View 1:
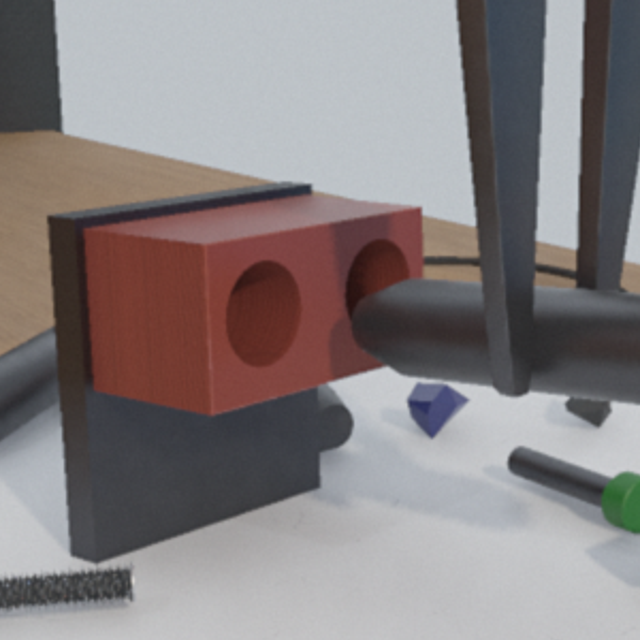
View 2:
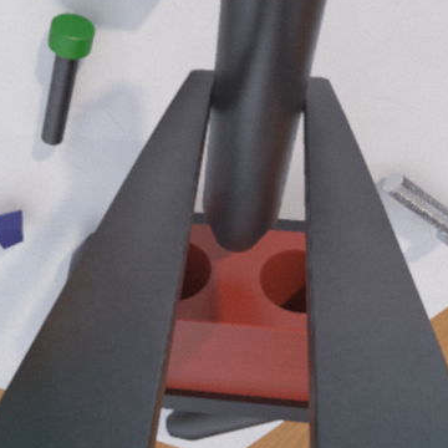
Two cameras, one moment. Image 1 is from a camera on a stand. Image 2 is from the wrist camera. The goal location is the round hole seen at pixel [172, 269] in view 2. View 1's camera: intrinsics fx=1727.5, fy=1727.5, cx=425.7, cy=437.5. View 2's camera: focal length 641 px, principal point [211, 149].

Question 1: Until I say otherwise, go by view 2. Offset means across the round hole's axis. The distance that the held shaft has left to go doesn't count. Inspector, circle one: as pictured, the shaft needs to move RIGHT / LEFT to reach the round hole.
Left
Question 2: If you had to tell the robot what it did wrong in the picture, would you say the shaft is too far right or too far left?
I'd say it's too far right.
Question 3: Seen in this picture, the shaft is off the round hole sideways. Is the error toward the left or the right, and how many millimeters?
Toward the right, 20.9 mm
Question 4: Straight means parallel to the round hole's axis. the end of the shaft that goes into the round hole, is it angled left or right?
left
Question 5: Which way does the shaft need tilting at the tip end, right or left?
Right
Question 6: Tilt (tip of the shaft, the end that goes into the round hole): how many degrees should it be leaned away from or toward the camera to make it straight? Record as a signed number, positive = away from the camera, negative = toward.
-3.8°
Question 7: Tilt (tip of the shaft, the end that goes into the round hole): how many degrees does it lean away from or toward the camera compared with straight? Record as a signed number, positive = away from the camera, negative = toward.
3.8°
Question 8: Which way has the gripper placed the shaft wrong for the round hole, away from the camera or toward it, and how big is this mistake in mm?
Away from the camera, 1.9 mm.
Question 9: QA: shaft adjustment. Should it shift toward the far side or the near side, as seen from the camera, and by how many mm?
Near side, 1.9 mm
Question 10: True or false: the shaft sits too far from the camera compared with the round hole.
True
